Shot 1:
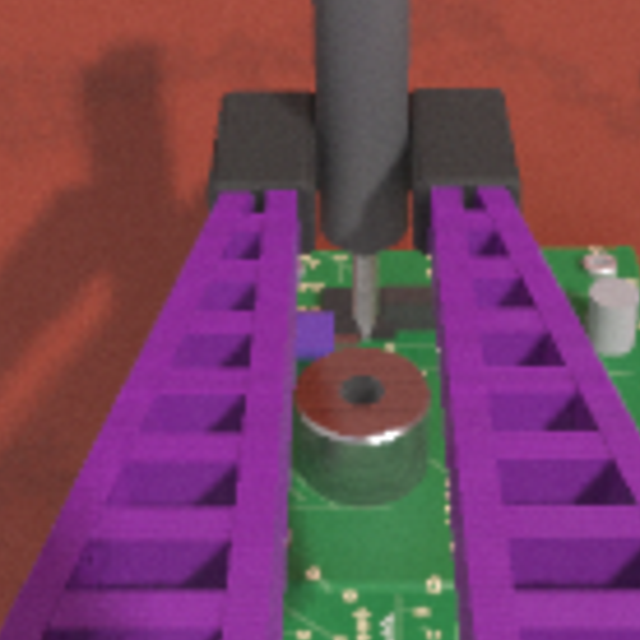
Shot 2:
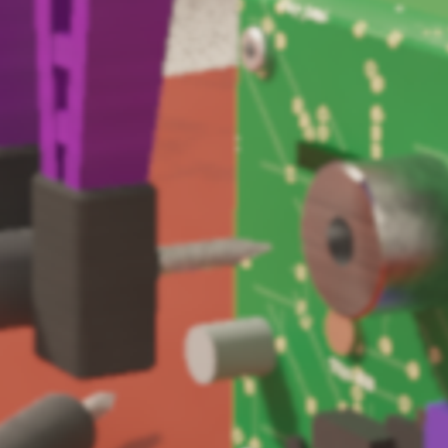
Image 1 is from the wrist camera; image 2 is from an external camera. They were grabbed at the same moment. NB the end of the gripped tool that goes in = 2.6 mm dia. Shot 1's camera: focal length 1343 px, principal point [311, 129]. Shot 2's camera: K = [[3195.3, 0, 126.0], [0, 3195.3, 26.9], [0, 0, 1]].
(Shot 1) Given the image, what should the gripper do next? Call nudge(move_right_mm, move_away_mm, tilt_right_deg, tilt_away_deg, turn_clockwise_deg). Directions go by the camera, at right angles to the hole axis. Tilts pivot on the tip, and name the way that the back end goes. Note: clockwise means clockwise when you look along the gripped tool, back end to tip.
nudge(-0.5, 0.2, 0, 0, 0)
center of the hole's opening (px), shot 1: [361, 390]
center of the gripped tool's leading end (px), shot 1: [365, 339]
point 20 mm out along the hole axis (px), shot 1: [359, 239]
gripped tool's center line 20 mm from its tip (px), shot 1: [363, 179]
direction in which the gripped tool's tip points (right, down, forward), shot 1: [0.03, 0.85, 0.53]
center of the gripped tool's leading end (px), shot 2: [270, 247]
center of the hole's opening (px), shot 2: [340, 241]
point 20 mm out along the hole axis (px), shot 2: [150, 266]
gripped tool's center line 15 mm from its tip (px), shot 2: [125, 265]
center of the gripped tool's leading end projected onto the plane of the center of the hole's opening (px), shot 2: [337, 238]
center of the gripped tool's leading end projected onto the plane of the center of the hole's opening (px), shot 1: [366, 391]
